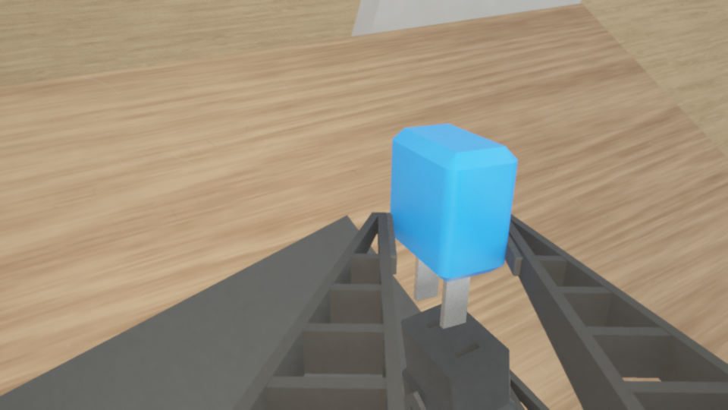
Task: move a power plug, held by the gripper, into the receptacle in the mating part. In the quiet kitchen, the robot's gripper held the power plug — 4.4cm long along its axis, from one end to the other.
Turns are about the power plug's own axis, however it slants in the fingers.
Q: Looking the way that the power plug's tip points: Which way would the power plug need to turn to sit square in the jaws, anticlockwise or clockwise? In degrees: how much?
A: Clockwise, 24°
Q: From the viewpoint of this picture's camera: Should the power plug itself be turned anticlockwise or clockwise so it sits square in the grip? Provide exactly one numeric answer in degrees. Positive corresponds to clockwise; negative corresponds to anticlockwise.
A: +24
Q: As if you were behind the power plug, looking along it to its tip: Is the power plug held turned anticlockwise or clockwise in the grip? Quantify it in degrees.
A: Anticlockwise, 24°
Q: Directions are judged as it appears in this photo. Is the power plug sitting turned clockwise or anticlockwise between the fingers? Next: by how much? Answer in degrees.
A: Anticlockwise, 24°
